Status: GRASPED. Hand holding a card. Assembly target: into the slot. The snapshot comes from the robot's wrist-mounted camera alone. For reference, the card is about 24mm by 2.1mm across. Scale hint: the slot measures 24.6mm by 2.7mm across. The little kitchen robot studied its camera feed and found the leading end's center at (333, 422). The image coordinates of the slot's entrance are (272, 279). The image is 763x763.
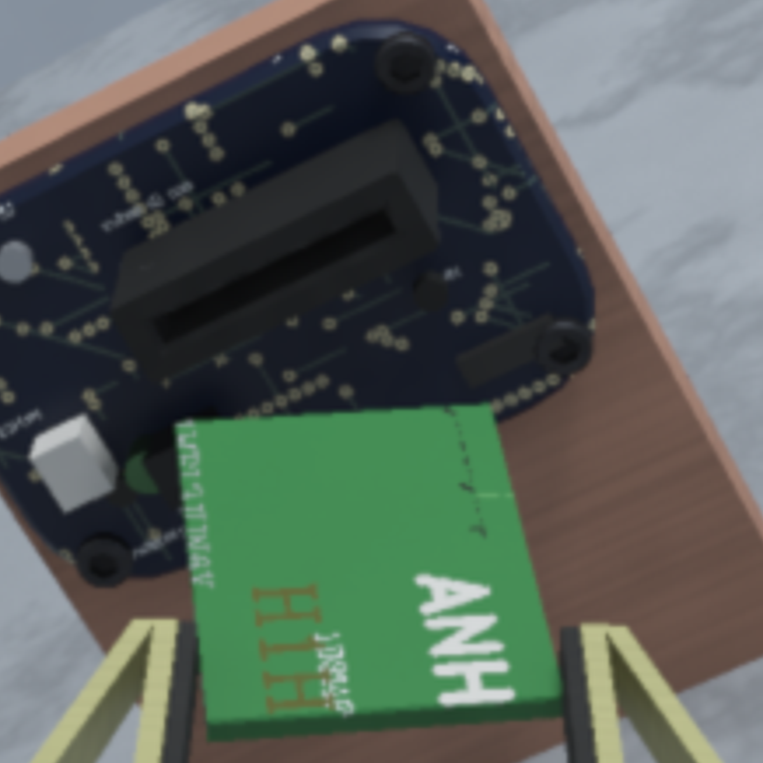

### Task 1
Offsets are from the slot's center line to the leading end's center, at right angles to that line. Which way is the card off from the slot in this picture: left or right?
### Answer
right

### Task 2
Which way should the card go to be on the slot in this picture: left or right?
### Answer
left

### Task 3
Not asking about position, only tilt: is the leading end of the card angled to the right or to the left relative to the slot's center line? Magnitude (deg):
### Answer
left, 9 degrees

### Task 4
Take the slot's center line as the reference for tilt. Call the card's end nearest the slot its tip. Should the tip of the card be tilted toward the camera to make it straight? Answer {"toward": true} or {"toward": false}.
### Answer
{"toward": false}

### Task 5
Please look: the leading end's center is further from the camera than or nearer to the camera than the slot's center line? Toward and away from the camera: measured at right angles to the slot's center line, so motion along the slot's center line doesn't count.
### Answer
nearer

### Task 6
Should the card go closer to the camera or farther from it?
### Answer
Farther

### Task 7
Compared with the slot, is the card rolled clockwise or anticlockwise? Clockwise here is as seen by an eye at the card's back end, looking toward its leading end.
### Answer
clockwise

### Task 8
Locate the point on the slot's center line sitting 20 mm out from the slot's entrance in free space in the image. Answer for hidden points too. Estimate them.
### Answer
(261, 375)

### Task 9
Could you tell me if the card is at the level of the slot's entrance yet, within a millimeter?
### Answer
no

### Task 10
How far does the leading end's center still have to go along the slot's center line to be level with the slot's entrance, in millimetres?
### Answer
43.7 mm
